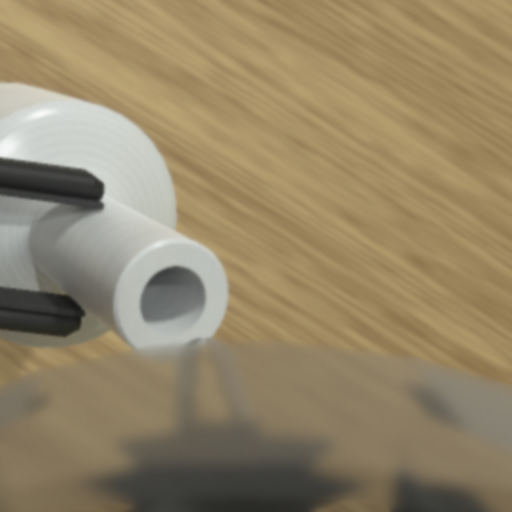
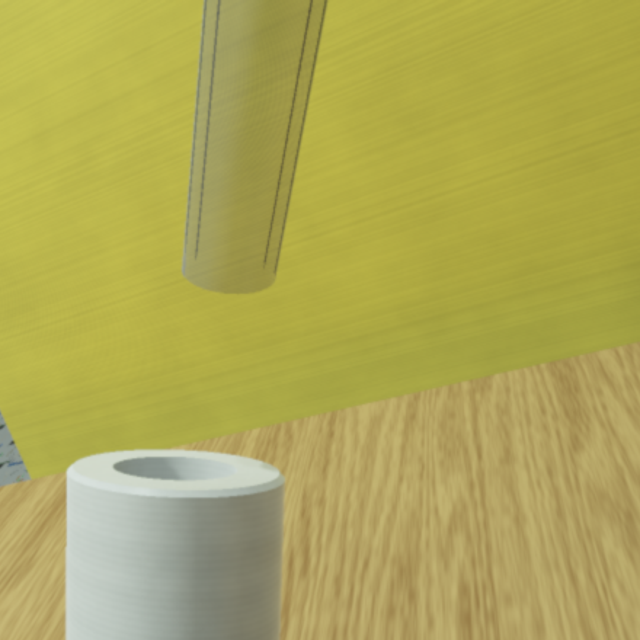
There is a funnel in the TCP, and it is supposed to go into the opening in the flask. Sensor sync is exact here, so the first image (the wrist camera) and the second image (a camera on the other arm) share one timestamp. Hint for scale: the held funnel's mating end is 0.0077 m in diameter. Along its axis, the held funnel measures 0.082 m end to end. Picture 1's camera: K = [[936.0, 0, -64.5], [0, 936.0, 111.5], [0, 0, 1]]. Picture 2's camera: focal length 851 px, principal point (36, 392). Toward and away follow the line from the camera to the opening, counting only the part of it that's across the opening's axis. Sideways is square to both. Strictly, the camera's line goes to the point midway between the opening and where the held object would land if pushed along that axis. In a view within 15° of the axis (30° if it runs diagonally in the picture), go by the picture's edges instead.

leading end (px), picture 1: (206, 365)
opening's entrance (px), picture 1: (173, 300)
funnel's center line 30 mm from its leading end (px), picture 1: (220, 483)
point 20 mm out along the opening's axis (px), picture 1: (265, 362)
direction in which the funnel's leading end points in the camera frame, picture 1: [0.24, -0.04, 0.97]
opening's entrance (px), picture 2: (174, 467)
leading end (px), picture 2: (228, 272)
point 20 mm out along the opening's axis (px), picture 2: (179, 184)
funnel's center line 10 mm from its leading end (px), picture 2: (248, 123)
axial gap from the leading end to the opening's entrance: 13.8 mm
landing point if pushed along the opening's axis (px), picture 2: (223, 475)
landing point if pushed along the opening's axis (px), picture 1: (149, 322)

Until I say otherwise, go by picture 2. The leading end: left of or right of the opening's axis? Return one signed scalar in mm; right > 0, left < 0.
3.4

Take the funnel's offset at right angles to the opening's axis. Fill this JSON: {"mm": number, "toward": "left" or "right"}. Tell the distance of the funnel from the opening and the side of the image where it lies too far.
{"mm": 3.4, "toward": "right"}

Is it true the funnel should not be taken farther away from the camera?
No

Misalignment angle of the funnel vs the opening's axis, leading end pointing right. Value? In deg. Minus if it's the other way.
-5

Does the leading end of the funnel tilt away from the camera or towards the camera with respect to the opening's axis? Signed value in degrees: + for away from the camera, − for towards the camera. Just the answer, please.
27

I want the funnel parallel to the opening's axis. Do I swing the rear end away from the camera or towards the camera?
away
